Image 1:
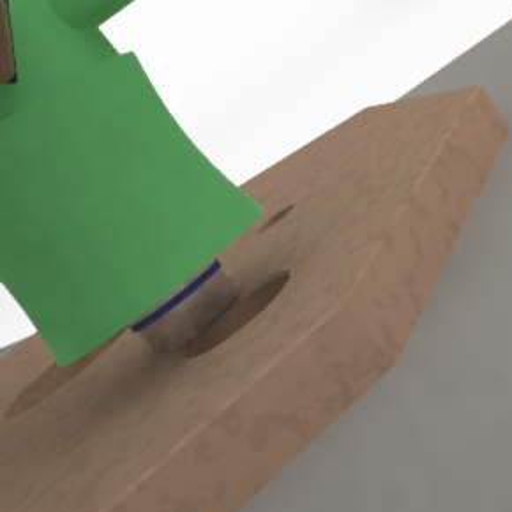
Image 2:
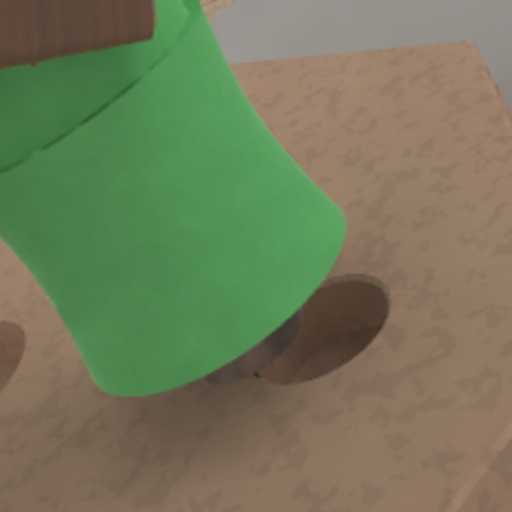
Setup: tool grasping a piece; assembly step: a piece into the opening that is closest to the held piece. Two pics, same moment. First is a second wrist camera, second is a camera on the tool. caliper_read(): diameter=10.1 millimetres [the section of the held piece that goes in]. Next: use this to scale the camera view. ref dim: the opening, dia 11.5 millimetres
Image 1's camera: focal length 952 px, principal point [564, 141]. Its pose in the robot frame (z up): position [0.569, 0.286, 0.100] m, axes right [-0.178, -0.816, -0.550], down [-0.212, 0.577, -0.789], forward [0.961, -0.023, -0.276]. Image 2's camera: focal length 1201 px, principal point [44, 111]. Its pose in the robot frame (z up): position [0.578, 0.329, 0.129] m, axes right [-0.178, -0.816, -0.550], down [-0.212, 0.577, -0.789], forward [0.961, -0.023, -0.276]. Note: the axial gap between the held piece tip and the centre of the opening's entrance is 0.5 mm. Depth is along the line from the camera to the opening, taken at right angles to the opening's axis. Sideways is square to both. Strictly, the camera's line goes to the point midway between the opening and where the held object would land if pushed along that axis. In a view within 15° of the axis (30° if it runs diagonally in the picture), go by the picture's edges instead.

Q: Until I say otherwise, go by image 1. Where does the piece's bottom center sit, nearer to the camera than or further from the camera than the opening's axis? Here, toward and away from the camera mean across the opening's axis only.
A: Further
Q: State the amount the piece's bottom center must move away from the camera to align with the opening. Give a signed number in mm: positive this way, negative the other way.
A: -4.6
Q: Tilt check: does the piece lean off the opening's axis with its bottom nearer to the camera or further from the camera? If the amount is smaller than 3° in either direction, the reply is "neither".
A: Nearer
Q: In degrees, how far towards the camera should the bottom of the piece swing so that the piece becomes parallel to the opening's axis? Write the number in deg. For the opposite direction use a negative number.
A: -4
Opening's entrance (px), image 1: [238, 312]
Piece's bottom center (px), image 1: [201, 323]
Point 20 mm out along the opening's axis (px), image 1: [96, 150]
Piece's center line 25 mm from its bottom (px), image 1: [27, 124]
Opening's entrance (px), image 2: [317, 327]
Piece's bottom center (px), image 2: [250, 341]
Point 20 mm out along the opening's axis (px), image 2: [182, 122]
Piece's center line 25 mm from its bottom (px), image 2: [69, 90]
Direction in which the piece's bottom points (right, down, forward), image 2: [0.58, 0.79, 0.20]
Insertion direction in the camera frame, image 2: [0.55, 0.79, 0.28]
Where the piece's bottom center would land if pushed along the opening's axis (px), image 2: [253, 346]
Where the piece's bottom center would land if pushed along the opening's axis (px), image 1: [204, 327]
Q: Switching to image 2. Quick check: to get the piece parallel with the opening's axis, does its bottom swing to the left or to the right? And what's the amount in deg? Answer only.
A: Left, 1°
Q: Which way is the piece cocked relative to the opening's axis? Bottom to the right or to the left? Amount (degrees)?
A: Right, 1°
